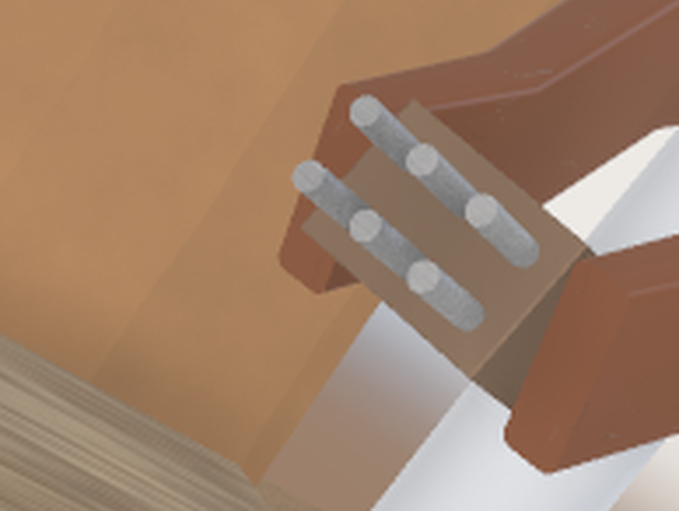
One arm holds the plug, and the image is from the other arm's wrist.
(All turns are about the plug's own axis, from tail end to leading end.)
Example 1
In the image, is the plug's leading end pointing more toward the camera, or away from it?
toward
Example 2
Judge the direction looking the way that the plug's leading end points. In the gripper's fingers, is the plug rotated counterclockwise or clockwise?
counterclockwise
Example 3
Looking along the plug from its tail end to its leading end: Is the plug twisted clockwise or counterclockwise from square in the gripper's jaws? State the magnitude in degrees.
3.4 deg counterclockwise
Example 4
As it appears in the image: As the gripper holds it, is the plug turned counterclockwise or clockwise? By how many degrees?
3.4 deg clockwise
